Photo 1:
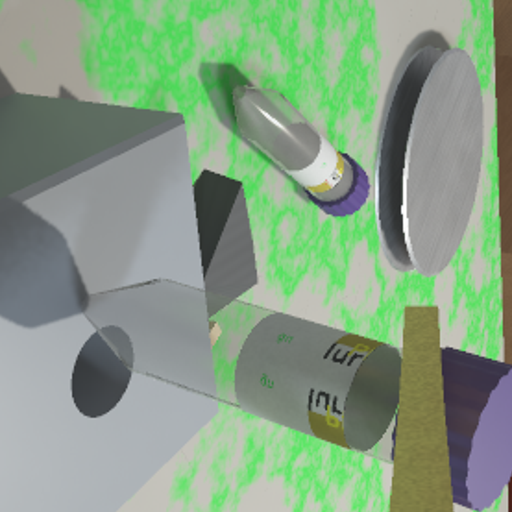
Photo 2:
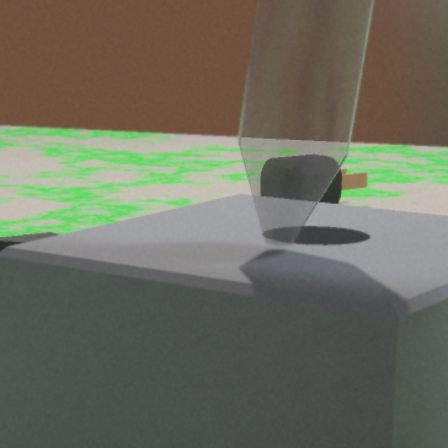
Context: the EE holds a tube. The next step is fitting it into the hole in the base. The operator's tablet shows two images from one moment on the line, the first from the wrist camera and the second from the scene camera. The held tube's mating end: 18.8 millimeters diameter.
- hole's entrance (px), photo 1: [103, 371]
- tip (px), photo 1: [90, 305]
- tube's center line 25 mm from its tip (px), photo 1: [185, 336]
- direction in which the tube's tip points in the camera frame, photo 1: [-0.87, -0.22, 0.45]
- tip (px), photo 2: [277, 242]
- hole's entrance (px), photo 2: [315, 235]
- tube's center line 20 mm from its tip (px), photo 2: [295, 129]
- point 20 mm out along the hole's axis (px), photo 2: [319, 126]
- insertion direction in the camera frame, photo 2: [0.01, 0.98, 0.22]
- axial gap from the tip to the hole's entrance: 1.4 mm
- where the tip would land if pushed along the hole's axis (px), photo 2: [277, 250]
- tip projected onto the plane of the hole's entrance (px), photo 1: [84, 304]
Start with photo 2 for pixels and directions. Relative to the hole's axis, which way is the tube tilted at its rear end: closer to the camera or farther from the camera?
closer
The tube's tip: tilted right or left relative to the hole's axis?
left
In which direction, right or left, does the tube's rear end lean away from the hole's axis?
right
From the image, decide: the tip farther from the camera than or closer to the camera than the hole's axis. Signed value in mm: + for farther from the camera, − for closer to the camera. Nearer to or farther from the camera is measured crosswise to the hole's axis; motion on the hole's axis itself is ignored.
-15.8
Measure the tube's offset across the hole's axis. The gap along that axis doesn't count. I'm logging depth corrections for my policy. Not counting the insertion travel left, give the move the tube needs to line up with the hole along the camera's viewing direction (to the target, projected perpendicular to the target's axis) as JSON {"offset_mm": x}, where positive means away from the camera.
{"offset_mm": 15.8}
